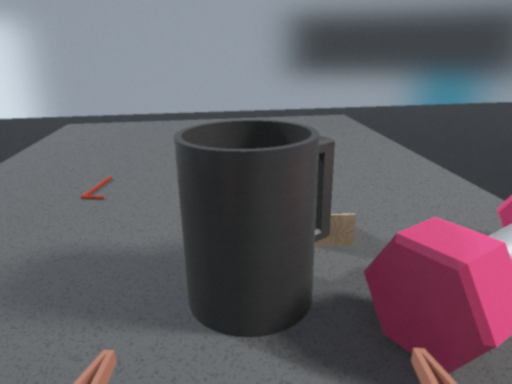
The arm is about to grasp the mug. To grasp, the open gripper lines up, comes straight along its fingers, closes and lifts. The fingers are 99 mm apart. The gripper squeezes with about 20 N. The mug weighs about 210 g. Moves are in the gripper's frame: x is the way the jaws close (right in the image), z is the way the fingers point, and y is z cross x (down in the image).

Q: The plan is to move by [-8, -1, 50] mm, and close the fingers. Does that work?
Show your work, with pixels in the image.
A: Open fingertips: [135, 272] and [354, 271]
Their height above the table: 44 mm
Way in: clear.
Between the pads: nothing. They close 8 mm short of it.
Answer: No.
